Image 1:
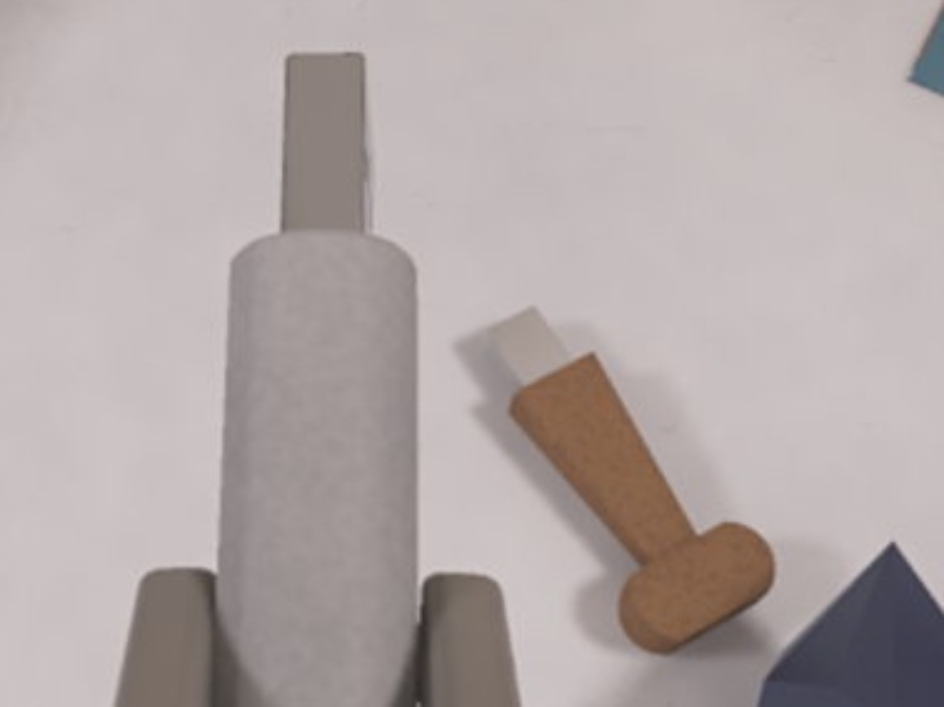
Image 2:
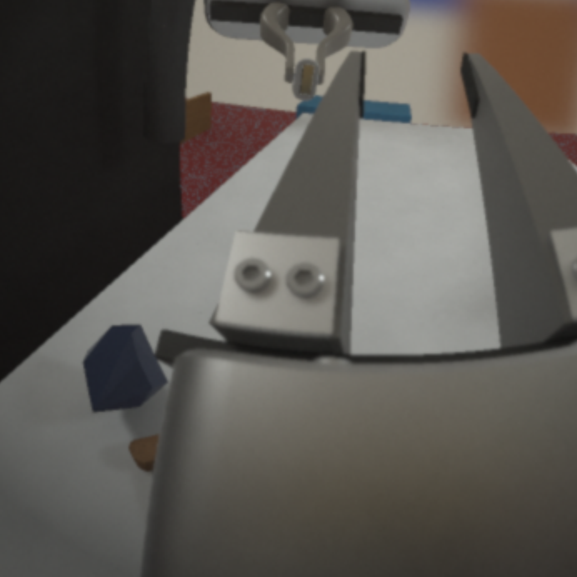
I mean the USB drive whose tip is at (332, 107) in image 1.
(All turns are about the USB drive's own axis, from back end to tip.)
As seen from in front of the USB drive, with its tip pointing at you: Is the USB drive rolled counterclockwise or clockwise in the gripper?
Clockwise
